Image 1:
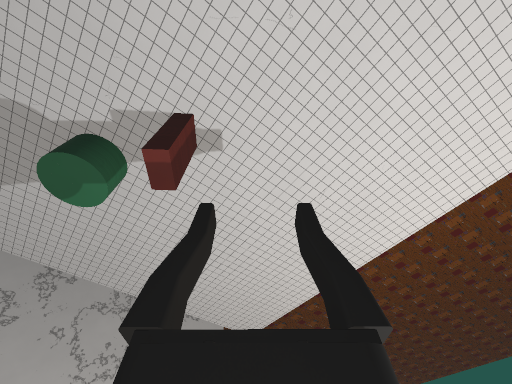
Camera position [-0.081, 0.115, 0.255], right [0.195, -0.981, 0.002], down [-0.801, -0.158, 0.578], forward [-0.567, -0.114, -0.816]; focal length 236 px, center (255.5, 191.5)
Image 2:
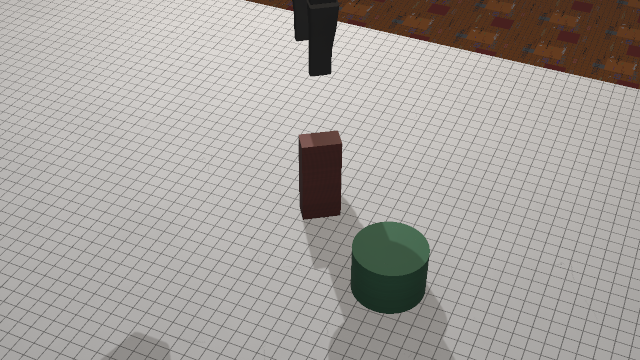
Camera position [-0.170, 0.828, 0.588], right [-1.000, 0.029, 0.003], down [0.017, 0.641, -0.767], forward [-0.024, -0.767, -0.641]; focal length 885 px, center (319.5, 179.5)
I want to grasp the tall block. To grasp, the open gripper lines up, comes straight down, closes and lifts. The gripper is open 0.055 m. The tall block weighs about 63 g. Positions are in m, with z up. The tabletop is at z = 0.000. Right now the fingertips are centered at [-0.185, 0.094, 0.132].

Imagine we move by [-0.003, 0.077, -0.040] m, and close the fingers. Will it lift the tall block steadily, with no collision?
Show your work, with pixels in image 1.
Open fingertips: [124, 171] and [193, 170]
Their height above the table: 0.093 m
Way in: clear.
Between the pads: nothing. They close 0.003 m short of it.
Answer: No.
